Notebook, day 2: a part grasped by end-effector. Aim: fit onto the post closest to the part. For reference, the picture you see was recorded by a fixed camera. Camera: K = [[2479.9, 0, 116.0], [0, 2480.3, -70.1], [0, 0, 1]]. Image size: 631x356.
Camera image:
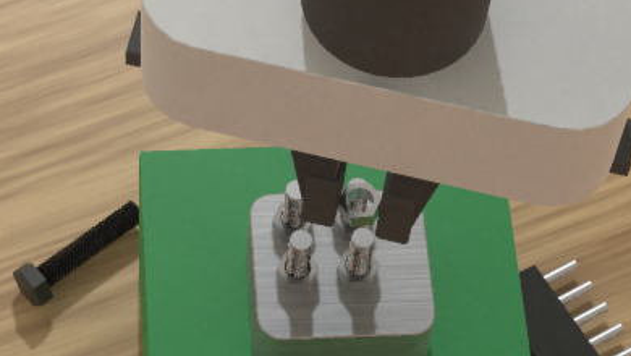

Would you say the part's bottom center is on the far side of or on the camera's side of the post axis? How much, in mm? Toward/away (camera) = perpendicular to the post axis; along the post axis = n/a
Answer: Far side, 0.1 mm

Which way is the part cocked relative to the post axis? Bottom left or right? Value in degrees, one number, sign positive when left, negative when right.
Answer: -7
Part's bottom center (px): (360, 210)
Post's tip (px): (363, 237)
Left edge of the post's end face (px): (351, 235)
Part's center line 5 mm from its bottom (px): (359, 200)
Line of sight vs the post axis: 27°
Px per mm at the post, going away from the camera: 3.5
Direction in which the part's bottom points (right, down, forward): [0.12, 0.58, 0.81]
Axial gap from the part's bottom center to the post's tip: 14.2 mm
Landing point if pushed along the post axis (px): (356, 235)
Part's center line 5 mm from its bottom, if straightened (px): (362, 200)
